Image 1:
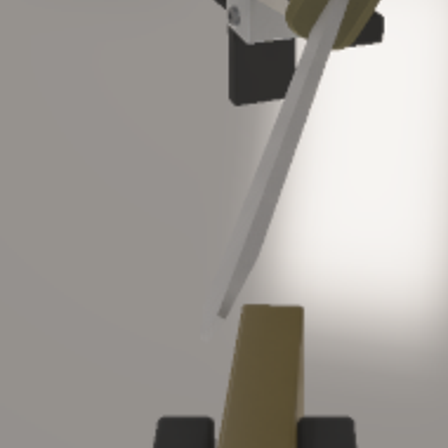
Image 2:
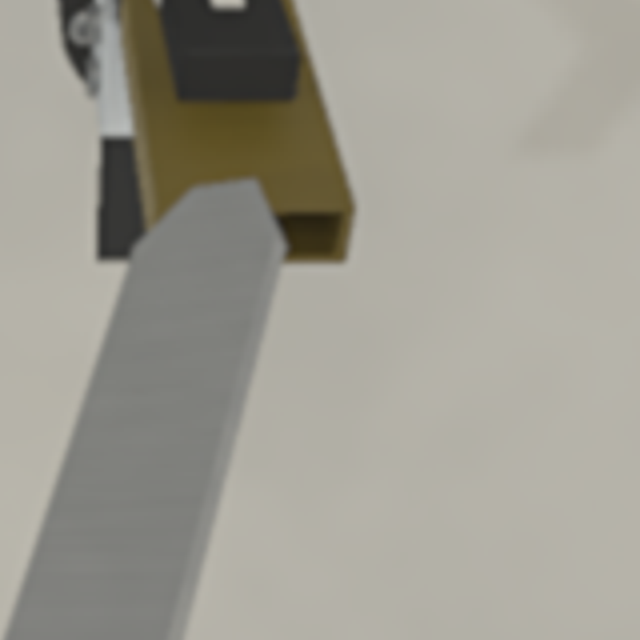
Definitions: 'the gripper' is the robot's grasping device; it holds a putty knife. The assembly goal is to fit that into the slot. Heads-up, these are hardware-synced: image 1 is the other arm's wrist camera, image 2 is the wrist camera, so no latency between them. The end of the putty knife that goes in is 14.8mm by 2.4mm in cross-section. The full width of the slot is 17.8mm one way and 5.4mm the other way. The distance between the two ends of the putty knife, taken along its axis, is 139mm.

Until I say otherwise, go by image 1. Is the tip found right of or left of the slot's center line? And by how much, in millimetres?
9 mm left
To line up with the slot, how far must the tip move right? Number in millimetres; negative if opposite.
9
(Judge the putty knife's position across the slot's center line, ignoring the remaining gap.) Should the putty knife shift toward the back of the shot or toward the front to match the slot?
Toward the back
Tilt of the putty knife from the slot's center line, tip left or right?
Left
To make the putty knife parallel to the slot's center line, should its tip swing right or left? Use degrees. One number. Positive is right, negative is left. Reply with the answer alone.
8
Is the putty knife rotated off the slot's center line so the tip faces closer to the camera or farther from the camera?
Farther
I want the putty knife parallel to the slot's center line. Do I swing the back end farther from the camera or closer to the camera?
Farther
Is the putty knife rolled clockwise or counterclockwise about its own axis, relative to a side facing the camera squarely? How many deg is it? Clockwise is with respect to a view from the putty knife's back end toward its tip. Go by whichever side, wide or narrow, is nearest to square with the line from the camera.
9 degrees counterclockwise
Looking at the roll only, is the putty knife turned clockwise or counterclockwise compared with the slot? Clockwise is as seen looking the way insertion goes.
Counterclockwise
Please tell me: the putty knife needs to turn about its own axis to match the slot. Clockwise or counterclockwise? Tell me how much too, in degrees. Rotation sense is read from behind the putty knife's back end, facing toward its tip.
27 degrees clockwise
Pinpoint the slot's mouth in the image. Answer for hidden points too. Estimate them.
[273, 373]
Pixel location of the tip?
[212, 329]
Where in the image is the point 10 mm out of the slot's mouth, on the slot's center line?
[278, 325]
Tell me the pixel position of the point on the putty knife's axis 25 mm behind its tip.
[263, 192]
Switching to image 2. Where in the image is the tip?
[226, 187]
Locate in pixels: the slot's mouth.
[252, 234]
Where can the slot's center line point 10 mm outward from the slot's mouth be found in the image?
[266, 296]
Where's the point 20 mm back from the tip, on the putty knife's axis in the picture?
[180, 343]
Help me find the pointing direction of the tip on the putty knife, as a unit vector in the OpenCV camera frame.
[0.29, -0.75, 0.59]
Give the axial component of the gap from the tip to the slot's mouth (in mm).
3
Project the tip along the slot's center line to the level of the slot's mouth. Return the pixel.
[222, 168]
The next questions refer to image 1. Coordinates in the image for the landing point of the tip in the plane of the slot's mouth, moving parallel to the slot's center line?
[209, 344]
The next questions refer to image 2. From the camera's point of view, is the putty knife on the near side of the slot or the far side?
The near side.
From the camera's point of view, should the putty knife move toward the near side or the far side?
Toward the far side.
